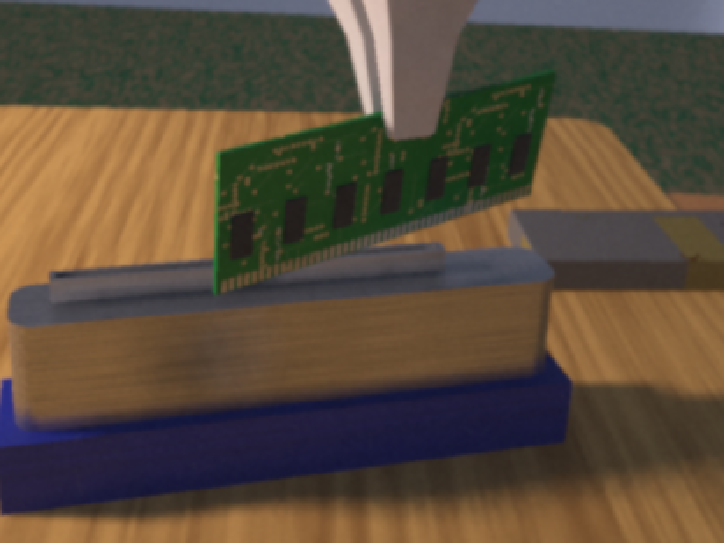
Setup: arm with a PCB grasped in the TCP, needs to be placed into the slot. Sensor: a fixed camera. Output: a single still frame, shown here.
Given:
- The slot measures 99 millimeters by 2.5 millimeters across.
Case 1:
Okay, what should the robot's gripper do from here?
Tilt the PCB's back end 3° left and 12° farther from the camera, pivoting on its leading end. Twist it 19° clockwise, as seen from its back end. Shift the PCB 3.35 cm left and 0.40 cm closer to the camera. Then slide it straight in.
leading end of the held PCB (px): (385, 239)
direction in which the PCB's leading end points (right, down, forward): [-0.09, 0.85, 0.52]
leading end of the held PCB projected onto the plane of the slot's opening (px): (384, 256)
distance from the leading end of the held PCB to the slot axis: 3.38 cm
